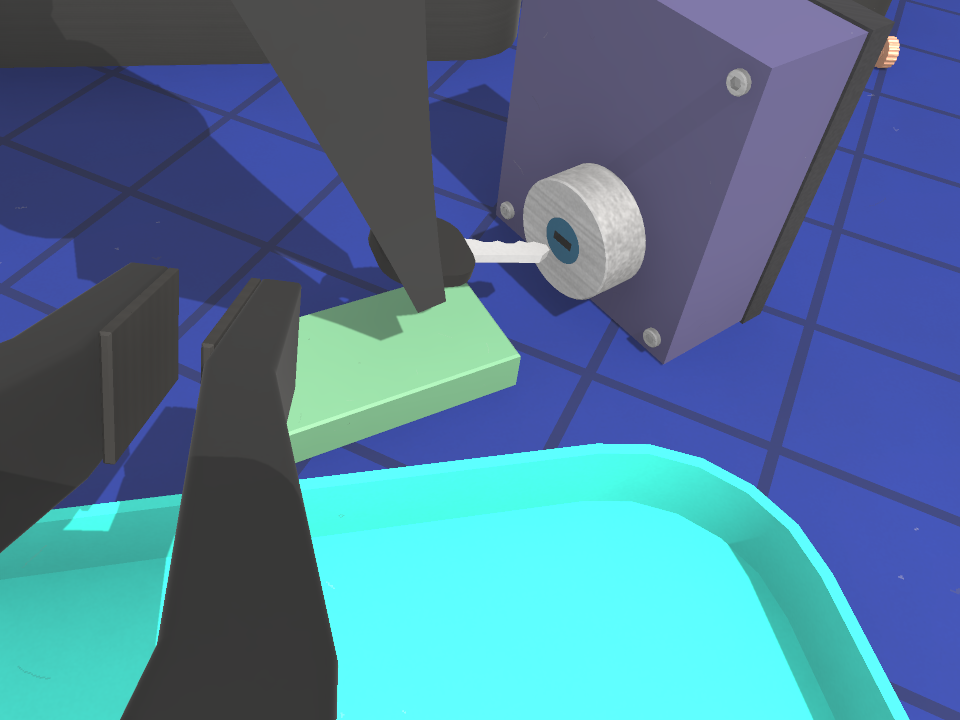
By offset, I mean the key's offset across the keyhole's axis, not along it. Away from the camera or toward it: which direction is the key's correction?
Away from the camera.
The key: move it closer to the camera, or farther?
Farther
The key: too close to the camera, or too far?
Too close
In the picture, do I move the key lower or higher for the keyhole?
Move it higher in the picture.
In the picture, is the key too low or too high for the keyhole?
It's too low in the picture.
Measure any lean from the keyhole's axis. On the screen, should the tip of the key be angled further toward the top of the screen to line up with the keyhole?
Yes
